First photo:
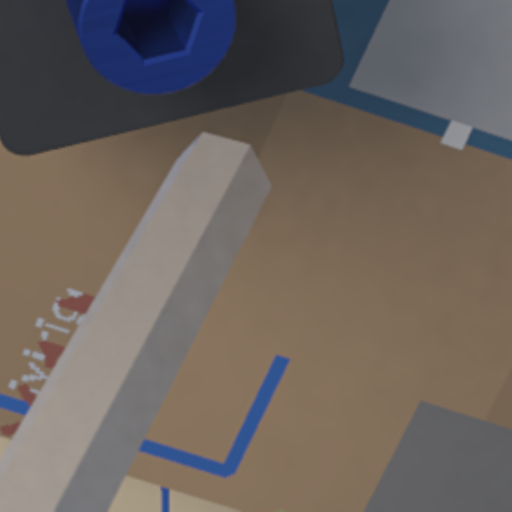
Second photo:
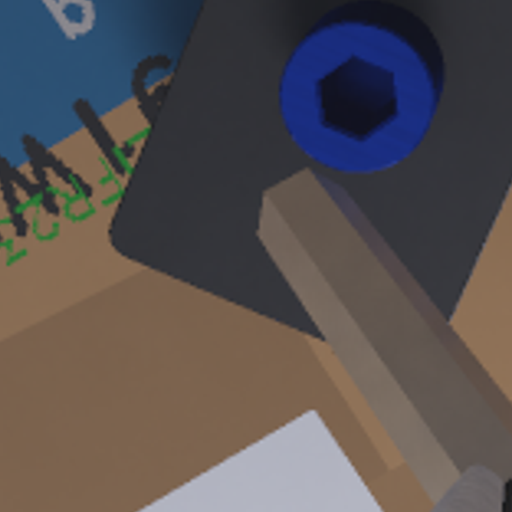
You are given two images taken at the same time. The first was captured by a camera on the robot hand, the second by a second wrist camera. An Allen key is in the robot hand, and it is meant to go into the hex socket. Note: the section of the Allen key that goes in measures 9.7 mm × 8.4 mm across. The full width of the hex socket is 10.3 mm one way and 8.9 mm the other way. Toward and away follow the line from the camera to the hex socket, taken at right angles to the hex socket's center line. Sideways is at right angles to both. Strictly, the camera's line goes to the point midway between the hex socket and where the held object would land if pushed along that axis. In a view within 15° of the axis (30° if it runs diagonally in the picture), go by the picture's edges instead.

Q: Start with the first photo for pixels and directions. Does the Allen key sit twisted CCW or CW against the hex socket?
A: It sits twisted 16° CW.
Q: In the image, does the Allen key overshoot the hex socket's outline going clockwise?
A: Yes.
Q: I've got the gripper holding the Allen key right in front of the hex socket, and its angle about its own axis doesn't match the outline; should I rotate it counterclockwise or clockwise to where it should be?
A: Rotate it 16° counterclockwise.
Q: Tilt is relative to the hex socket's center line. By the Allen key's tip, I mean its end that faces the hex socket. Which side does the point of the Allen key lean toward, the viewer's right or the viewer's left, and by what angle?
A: The viewer's right, 30°
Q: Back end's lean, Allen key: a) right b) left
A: b
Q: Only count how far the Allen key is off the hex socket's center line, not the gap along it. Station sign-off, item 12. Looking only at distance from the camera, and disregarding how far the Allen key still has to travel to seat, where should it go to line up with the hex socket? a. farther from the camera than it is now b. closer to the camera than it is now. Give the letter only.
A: a
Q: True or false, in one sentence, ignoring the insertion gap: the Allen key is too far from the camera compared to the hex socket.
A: False, it is not too far from the camera.
